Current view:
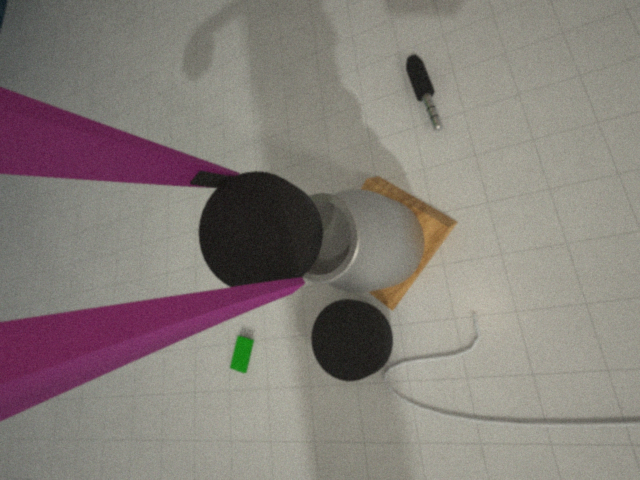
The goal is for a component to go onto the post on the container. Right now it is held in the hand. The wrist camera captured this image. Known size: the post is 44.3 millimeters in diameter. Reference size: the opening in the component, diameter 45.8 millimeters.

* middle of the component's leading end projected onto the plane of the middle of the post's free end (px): (296, 235)
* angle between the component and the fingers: 18°
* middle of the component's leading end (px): (270, 233)
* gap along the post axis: 20 mm
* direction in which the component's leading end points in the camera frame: [0.22, 0.05, 0.98]
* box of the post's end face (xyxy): [282, 194, 357, 281]
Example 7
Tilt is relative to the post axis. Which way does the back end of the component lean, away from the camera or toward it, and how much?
Toward the camera, 19 degrees.
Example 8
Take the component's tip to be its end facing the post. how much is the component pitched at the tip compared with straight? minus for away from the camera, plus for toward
-19°
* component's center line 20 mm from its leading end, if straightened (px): (239, 230)
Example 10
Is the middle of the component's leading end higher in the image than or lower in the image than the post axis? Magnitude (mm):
0 mm
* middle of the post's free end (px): (317, 237)
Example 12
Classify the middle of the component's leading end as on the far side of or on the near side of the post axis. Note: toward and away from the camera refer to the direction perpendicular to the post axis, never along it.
far side
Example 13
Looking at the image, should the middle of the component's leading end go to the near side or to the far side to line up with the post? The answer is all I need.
near side
